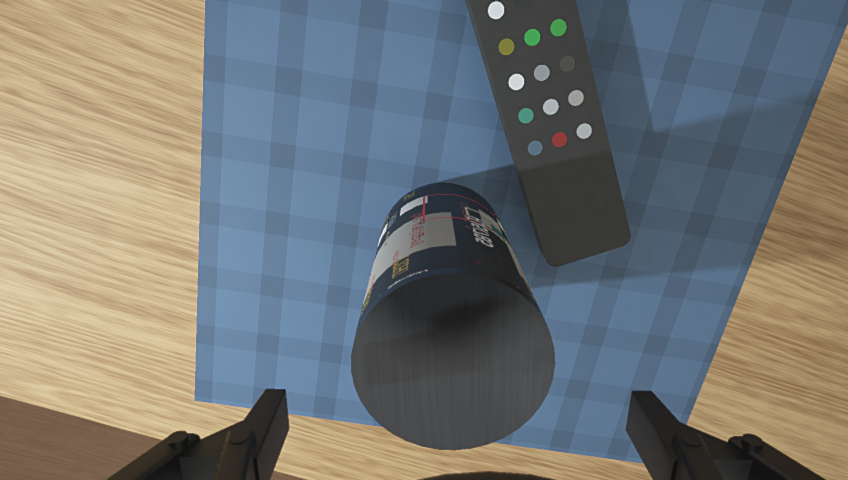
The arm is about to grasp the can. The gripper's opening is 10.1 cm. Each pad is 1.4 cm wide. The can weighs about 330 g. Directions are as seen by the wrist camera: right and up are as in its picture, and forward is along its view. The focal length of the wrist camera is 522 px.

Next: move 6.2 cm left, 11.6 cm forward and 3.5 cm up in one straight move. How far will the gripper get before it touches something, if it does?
About 4.0 cm

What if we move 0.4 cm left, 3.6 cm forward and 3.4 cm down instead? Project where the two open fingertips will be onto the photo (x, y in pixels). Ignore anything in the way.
(301, 470) and (577, 472)

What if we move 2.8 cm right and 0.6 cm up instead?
(382, 387) and (722, 389)

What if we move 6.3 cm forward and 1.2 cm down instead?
(327, 388) and (569, 389)

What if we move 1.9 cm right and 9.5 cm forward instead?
(378, 344) and (589, 345)

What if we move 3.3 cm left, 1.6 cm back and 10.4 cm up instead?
(149, 39) and (527, 40)

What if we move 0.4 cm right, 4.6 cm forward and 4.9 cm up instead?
(329, 242) and (592, 243)

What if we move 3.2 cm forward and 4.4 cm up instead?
(310, 258) and (593, 259)

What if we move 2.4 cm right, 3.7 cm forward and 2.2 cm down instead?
(378, 435) and (653, 437)
